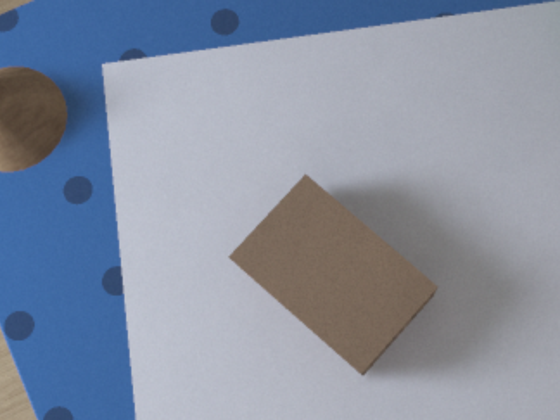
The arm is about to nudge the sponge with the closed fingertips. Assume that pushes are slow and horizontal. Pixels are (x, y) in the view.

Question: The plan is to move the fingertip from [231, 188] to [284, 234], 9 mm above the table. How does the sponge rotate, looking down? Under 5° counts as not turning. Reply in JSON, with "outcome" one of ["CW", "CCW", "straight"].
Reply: {"outcome": "straight"}
